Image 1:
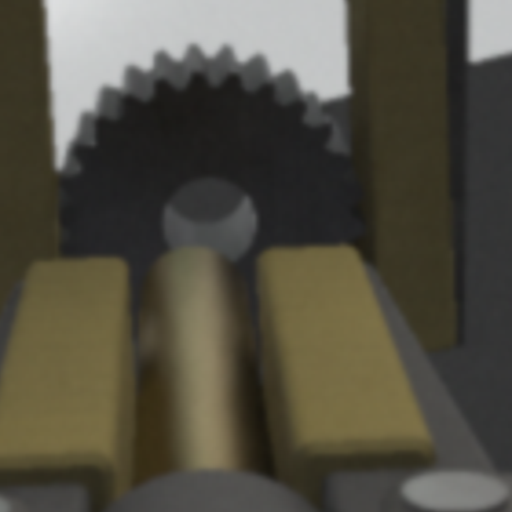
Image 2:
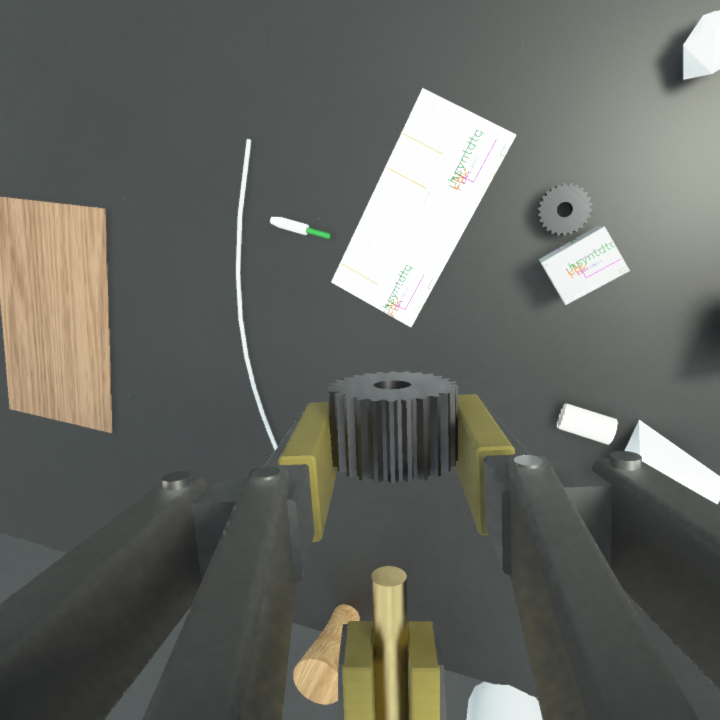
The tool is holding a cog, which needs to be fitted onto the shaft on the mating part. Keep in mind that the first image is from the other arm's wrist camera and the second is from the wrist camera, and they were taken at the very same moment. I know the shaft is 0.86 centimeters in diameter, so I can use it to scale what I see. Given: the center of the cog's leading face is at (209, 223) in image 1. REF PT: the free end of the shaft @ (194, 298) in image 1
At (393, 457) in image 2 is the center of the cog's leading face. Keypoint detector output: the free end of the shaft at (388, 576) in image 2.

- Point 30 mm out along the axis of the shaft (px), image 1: (189, 211)
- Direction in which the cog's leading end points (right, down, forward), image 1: [-0.04, 0.15, -0.99]
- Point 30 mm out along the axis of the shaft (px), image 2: (386, 459)
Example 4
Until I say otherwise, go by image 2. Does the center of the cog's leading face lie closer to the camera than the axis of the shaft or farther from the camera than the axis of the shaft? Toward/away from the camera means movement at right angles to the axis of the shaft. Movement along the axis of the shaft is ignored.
Farther
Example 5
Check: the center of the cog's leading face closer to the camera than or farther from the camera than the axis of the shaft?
Farther
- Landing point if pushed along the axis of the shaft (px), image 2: (396, 572)
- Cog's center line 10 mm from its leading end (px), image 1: (206, 199)
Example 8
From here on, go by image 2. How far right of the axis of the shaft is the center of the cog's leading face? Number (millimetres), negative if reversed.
2
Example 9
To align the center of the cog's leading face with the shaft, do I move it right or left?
Left
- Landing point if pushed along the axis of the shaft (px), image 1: (218, 312)
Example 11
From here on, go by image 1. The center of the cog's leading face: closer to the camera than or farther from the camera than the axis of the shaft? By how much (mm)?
1 mm farther
